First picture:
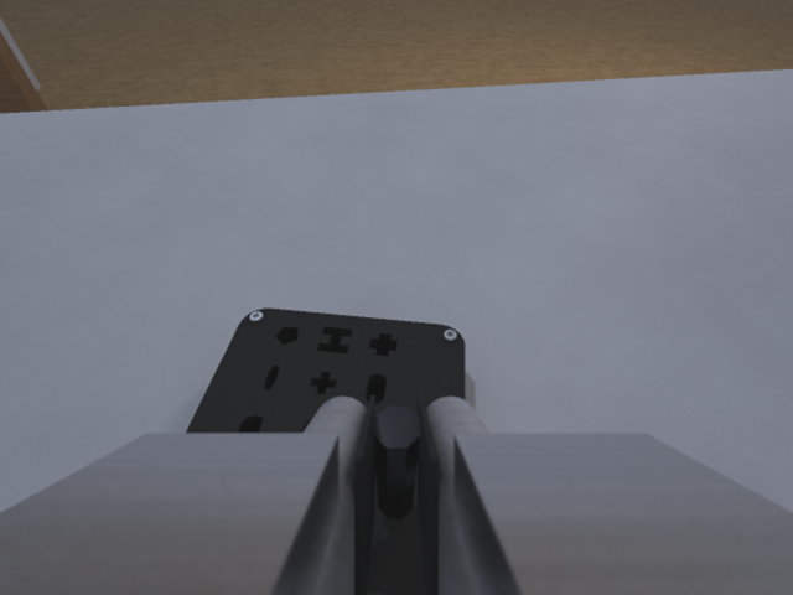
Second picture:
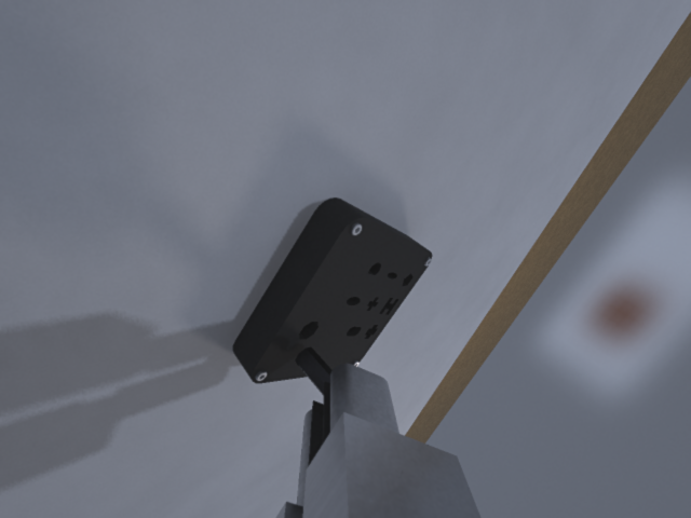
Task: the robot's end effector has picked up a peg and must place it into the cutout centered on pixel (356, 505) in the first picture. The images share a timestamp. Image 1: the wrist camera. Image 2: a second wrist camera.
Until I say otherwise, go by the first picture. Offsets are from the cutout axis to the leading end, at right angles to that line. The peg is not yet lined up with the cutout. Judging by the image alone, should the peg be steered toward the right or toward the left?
Toward the left
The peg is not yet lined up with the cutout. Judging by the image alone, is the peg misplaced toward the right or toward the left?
Toward the right
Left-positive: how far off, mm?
-10.2 mm
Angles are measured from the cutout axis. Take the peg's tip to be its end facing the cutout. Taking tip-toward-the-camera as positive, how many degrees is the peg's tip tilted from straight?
2.3 degrees
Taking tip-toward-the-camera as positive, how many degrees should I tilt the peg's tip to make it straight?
-2.3 degrees
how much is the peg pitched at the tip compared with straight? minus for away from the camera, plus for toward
+2.3°
